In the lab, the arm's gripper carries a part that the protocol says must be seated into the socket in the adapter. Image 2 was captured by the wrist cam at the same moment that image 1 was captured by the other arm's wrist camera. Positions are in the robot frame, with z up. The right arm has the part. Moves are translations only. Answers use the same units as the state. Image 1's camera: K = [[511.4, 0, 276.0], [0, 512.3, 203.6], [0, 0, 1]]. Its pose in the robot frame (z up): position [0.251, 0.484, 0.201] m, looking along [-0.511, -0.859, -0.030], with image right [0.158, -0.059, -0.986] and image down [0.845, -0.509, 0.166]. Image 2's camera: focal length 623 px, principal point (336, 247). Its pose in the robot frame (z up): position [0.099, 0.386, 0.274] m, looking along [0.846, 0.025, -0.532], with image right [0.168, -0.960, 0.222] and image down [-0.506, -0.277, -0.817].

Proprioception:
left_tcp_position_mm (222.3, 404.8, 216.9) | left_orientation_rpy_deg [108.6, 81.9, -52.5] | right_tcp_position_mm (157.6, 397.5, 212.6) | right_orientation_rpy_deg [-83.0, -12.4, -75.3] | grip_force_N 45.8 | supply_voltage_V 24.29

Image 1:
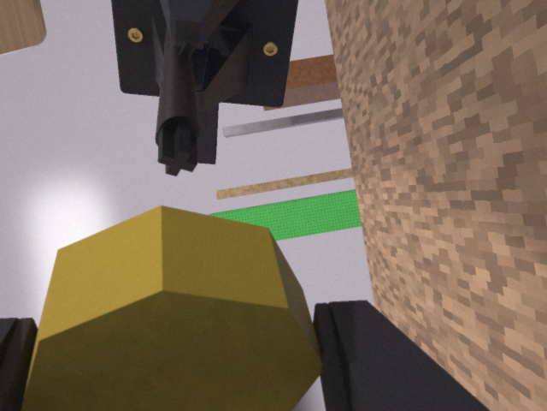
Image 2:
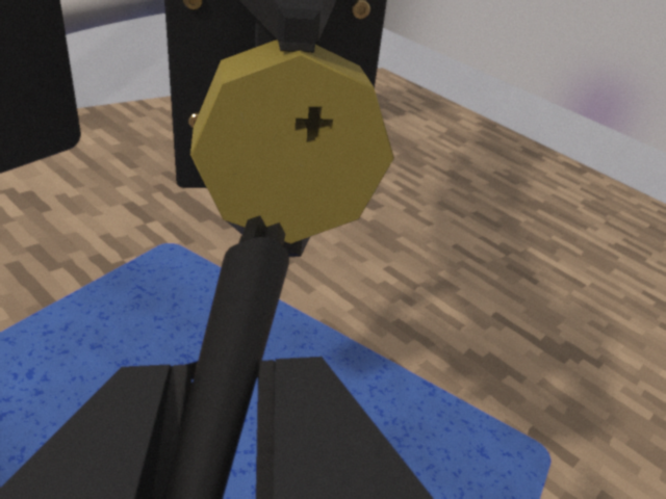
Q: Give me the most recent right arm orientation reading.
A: [-83.0, -12.4, -75.3]
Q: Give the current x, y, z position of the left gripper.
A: (222.3, 404.8, 216.9)
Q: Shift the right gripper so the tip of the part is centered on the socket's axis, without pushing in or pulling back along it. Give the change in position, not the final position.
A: (3.8, -9.7, 10.7)
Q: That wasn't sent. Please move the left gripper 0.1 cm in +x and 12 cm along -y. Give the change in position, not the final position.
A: (1.0, -120.0, 0.0)
